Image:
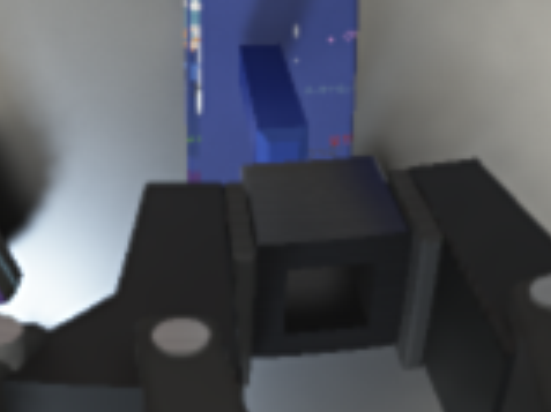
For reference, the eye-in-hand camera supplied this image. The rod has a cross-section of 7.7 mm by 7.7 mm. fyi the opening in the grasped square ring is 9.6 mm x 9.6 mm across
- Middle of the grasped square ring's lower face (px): [306, 214]
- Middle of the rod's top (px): [283, 155]
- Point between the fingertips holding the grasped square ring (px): [313, 241]
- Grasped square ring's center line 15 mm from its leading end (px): [324, 281]
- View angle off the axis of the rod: 30°
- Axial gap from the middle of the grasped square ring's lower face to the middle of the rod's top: 17.5 mm
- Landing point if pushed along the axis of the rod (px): [289, 152]
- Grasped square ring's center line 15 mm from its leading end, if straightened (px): [324, 281]
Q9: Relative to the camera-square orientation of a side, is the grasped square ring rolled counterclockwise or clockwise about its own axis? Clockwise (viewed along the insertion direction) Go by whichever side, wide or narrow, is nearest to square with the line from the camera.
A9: Clockwise
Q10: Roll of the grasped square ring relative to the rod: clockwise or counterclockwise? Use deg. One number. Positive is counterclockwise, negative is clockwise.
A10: 0
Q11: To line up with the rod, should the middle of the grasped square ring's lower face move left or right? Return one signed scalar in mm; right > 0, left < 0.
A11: -0.9
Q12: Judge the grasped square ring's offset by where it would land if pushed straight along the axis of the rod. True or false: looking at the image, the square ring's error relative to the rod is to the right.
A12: True
